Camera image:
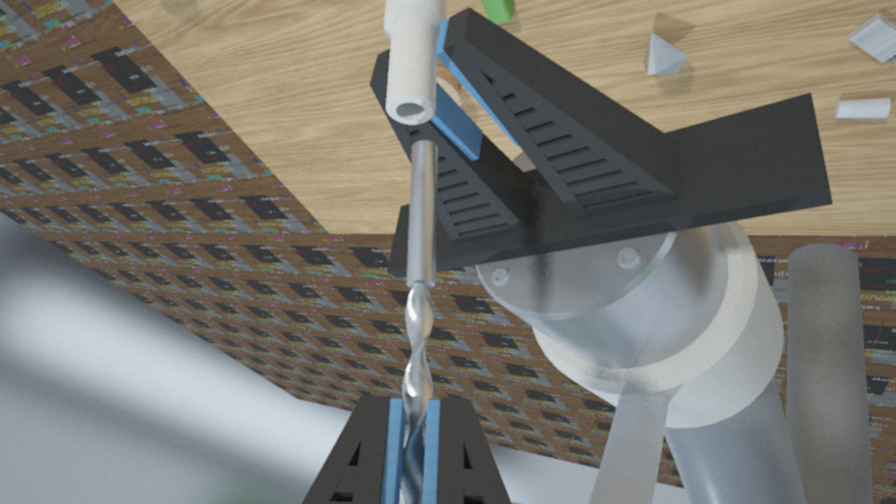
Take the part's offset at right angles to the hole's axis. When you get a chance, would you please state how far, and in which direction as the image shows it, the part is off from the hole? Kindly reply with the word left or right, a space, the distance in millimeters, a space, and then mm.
right 2.9 mm
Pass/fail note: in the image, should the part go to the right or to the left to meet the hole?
To the left
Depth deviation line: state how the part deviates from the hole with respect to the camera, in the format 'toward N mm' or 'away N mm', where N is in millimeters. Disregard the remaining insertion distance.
away 9.6 mm
